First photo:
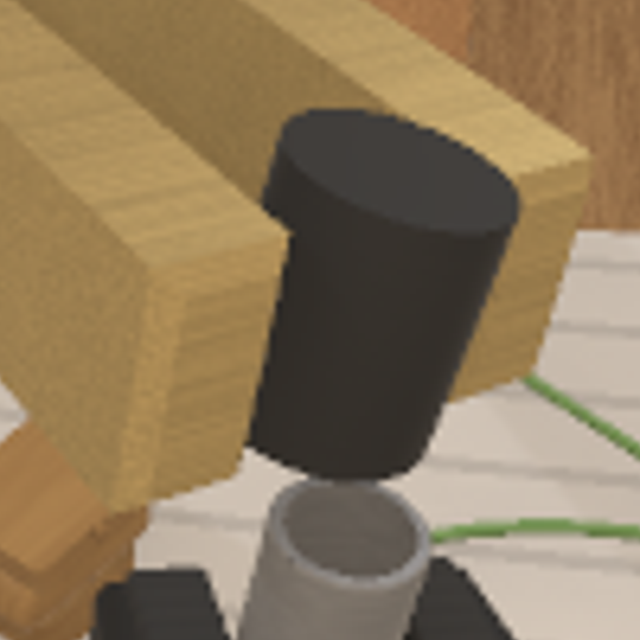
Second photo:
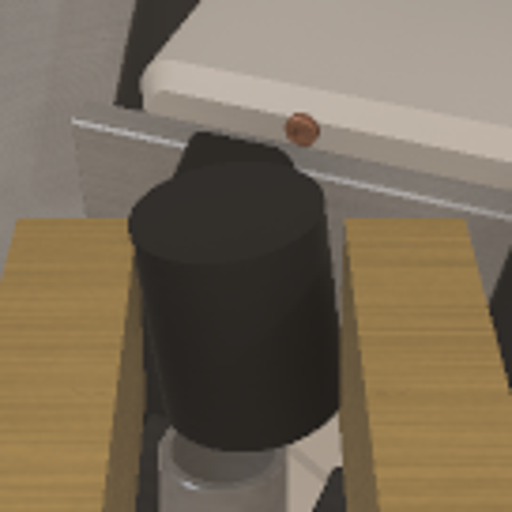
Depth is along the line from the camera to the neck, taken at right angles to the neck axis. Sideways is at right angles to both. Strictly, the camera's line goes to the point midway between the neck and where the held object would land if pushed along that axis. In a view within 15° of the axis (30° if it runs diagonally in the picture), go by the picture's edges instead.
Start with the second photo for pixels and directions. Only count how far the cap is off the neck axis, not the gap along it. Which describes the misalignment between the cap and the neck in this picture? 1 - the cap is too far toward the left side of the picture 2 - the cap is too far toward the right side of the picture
2
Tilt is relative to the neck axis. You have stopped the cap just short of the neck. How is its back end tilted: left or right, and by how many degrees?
Left, 8°
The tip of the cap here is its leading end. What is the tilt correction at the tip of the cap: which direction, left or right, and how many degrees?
Left, 8°
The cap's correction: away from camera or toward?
Away from the camera.
